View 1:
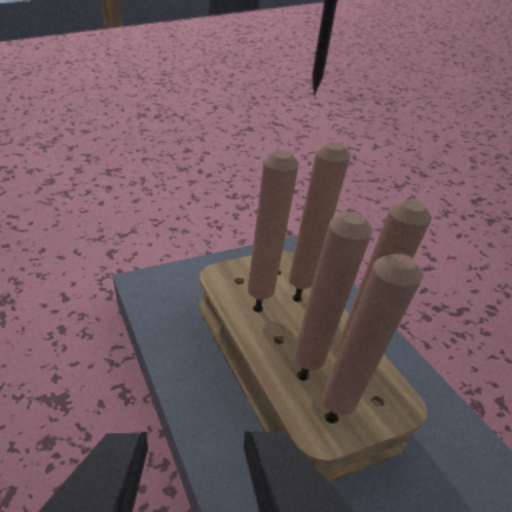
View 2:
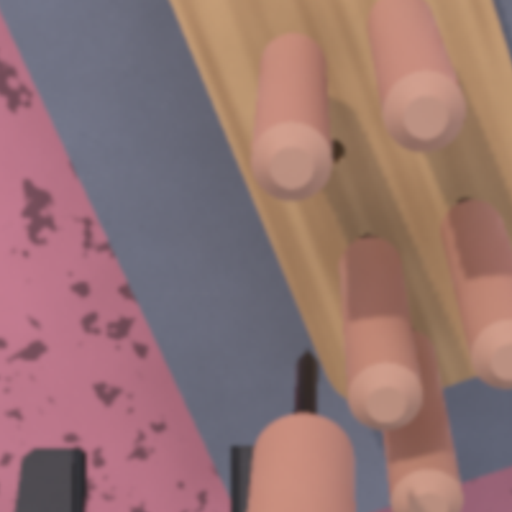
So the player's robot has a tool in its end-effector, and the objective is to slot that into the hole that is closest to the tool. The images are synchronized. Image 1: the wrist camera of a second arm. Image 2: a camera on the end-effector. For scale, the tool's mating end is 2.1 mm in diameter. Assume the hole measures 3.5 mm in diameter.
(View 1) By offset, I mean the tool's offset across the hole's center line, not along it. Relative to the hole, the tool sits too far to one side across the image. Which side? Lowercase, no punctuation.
left

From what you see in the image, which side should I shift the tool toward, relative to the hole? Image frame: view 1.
The right
